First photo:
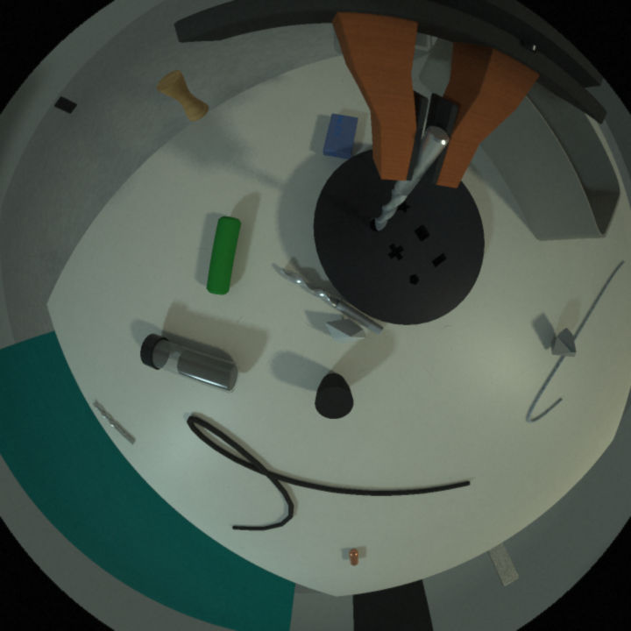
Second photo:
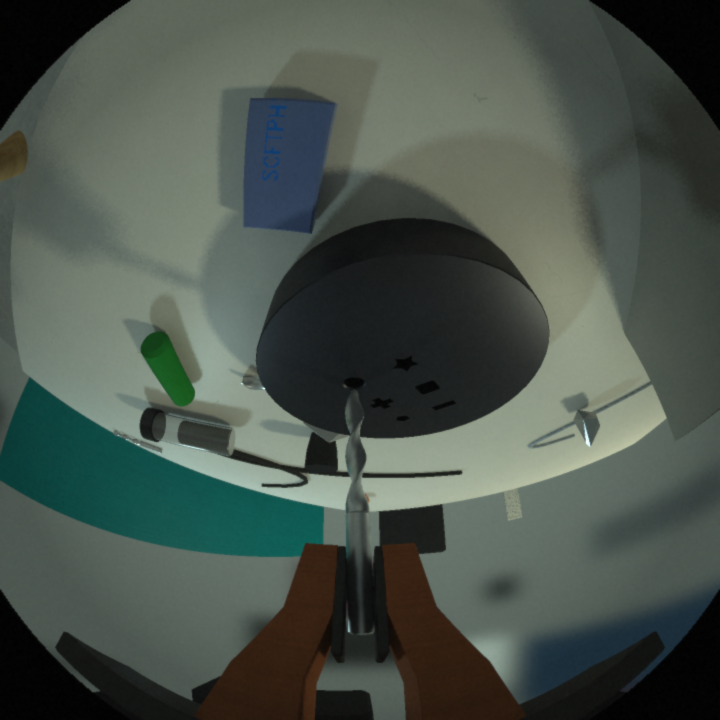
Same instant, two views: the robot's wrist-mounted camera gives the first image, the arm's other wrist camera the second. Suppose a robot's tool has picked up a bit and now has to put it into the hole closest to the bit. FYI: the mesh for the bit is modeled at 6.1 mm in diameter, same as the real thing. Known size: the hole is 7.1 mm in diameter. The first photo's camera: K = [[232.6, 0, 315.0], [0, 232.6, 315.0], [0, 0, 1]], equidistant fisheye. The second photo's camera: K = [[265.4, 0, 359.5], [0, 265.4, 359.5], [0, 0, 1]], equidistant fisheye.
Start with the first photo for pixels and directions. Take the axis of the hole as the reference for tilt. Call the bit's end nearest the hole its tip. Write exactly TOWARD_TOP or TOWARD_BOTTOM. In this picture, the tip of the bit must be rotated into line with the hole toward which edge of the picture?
TOWARD_TOP

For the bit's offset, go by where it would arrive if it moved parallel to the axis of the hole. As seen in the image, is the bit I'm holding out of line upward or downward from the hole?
downward

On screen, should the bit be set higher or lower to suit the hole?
higher

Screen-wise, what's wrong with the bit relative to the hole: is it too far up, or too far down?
It's too far down on the screen.
